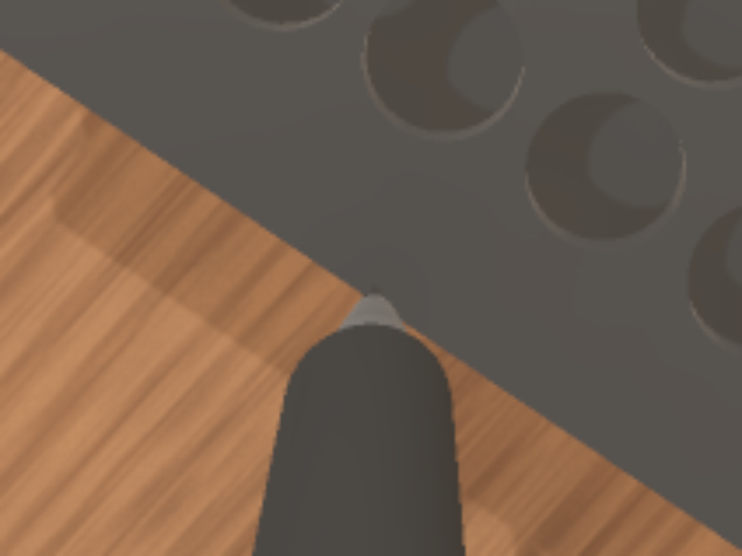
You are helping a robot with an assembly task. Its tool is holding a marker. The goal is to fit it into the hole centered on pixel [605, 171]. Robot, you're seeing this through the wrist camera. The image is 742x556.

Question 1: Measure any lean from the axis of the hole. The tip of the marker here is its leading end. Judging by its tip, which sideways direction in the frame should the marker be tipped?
Right

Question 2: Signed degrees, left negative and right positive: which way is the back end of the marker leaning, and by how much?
+4°

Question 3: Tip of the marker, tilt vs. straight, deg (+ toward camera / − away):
-4°

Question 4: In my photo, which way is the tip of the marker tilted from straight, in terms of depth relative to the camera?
Away from the camera

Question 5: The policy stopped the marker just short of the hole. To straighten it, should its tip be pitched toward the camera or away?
Its tip should be pitched toward the camera.

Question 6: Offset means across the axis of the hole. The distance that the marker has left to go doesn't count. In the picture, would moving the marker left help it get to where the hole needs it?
No

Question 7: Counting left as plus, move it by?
-21.1 mm

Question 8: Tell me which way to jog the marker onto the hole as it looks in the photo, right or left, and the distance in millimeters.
Right, 21.1 millimeters

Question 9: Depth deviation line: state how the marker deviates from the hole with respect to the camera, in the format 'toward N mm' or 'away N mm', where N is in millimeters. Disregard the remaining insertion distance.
away 11.5 mm

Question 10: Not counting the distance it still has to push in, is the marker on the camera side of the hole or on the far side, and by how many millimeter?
On the far side, 11.5 mm.

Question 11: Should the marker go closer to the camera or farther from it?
Closer
